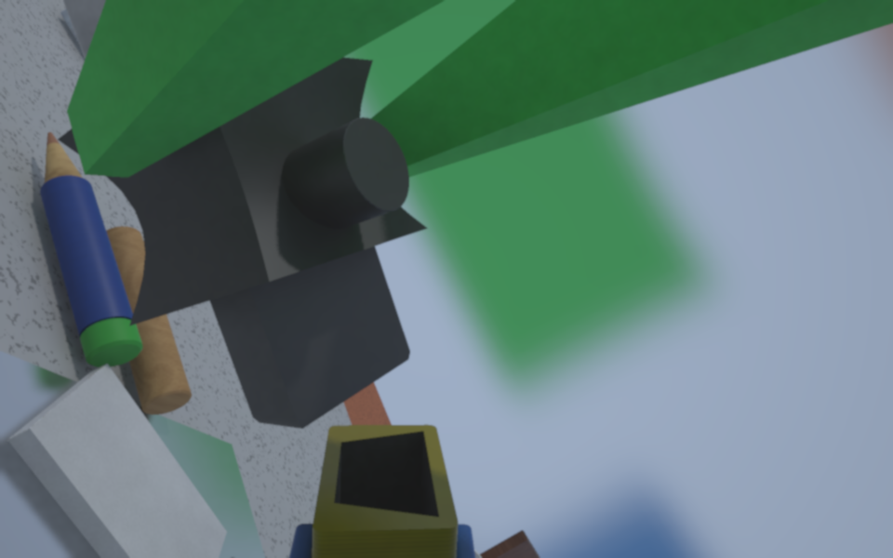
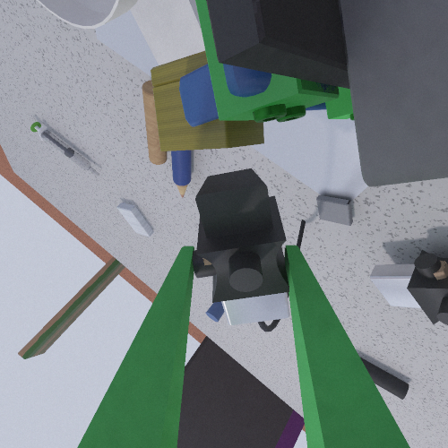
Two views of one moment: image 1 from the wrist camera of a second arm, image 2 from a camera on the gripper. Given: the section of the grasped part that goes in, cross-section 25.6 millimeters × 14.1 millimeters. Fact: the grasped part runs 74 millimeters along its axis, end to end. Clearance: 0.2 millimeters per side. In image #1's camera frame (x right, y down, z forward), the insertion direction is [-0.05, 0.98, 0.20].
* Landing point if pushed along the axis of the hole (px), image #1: [329, 468]
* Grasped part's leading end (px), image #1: [329, 394]

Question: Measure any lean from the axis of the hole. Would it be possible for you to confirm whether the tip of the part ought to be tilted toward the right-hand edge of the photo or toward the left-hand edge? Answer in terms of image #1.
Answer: It ought to be tilted toward the left-hand edge.
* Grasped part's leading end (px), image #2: [229, 180]

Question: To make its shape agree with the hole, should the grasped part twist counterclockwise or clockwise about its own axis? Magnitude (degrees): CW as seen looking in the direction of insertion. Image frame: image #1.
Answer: 38.2° counterclockwise

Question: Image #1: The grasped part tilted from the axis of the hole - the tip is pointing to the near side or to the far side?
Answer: Near side

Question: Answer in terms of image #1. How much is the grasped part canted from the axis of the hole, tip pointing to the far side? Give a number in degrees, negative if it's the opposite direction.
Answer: -8.4
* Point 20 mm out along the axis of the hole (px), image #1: [388, 347]
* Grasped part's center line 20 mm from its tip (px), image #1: [285, 269]
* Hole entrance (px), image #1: [384, 468]
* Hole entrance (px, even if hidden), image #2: [211, 147]
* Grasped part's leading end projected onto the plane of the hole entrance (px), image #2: [227, 145]
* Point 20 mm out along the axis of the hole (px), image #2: [216, 206]

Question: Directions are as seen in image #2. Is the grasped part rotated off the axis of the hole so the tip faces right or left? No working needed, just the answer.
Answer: Left

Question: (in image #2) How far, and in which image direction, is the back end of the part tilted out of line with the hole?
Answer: 7.4° to the right
